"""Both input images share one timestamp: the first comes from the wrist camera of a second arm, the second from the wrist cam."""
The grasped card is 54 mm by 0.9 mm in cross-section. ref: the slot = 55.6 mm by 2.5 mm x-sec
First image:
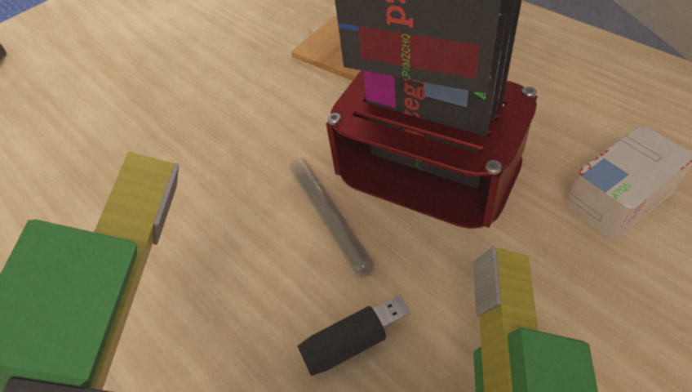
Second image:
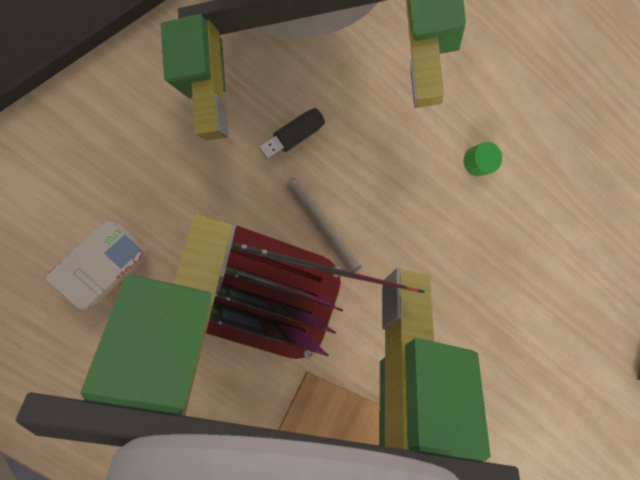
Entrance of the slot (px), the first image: (414, 130)
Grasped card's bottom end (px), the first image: (412, 79)
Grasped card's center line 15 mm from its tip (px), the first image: (412, 43)
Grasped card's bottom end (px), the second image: (282, 260)
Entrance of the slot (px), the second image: (273, 263)
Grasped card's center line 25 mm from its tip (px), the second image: (292, 262)
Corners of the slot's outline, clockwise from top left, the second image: (222, 243), (322, 278), (321, 282), (220, 248)
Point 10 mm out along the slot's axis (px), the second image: (275, 264)
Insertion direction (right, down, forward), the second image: [-0.24, 0.02, 0.97]
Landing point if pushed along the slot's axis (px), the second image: (274, 259)
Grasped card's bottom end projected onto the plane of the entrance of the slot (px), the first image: (412, 134)
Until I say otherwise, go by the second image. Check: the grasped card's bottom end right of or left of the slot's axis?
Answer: Right
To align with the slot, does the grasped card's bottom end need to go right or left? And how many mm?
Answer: 0.7 mm left
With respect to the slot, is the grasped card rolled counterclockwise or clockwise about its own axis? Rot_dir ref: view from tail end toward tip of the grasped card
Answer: Counterclockwise
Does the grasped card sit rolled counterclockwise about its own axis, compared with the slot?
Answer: Yes
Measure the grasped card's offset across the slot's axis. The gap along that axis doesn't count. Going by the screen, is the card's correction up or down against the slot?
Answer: The correction is down on the screen.
